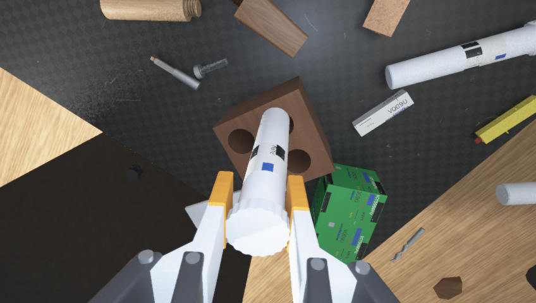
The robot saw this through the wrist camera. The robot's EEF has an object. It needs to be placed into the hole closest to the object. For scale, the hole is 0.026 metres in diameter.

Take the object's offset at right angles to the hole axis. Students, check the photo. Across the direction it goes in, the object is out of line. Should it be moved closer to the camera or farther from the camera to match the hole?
Farther
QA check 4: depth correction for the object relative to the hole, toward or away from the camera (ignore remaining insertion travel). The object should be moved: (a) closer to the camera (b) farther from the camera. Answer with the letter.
b
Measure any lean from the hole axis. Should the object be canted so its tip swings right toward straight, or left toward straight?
Right
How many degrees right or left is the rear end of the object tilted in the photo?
2.1° right.
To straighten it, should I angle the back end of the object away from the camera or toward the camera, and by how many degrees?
Toward the camera, 4.6 degrees
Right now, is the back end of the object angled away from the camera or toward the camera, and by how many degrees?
Away from the camera, 4.6 degrees
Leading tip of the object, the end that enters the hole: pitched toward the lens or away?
Toward the lens
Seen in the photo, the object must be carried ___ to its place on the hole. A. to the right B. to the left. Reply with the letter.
A
